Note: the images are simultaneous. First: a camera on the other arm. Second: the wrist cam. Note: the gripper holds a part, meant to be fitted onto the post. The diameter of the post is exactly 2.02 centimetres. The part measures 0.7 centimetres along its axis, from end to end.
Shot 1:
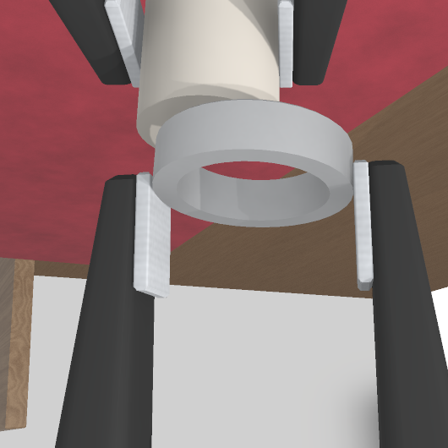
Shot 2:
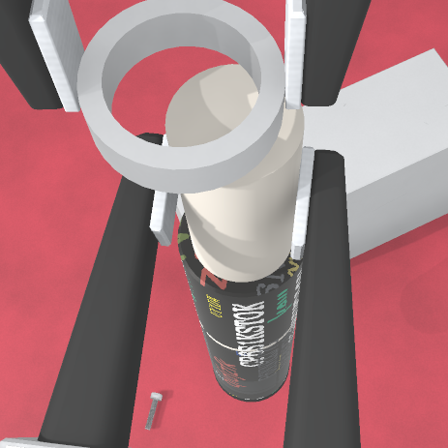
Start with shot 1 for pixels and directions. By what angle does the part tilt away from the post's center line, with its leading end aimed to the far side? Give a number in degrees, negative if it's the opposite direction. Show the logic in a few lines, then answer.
Leading end at [255, 149]
10 mm back along its center line: [253, 215]
If it were straight, that would be at [254, 216]
The difference has a component of 0.2 px to the near side
At about 2.48 px/mm, that's 0.2 / 2.48 = 0.1 mm
Its tail end leans asin(0.1 / 10) = 1° that way, so its leading end points to the far side
Final answer: 1
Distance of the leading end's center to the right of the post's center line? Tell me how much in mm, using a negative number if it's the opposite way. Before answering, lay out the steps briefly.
Leading end at [255, 149], post at [208, 132]
Gap along the axis ≈ 2.9 mm
Pushed straight on, it lands at [255, 131]
Its miss has a component of 46.8 px right
Scale that way ≈ 7.01 px/mm
Offset = 46.8 / 7.01 = 6.7 mm
Final answer: 6.7
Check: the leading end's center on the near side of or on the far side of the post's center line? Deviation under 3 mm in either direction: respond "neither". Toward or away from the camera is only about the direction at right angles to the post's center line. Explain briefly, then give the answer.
Shot 1: leading end at [255, 149], post at [208, 132]
Shot 2: leading end at [186, 107], post at [234, 121]
Let g be the gap along the axis, d the offset away from shot 1's camera, and s the offset to the right in shot 1
s ≈ 6.7 mm
In shot 1 it looks 1.9 mm out along the axis: 0.89 g + 0.46 d - 0.02 s = 1.9
In shot 2 it looks 2.3 mm out along the axis: 0.56 g + 0.79 d + 0.23 s = 2.3
Solving: g = 2.8 mm, d = -1.0 mm
Final answer: neither
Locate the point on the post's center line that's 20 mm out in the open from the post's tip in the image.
[203, 267]
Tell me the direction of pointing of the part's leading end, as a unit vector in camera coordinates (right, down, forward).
[0.01, -0.96, 0.29]
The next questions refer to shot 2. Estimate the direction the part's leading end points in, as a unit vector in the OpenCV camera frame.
[-0.01, 0.33, 0.94]
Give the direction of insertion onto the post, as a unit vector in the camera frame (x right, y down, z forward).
[0.01, 0.34, 0.94]
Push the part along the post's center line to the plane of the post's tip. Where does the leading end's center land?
[188, 119]
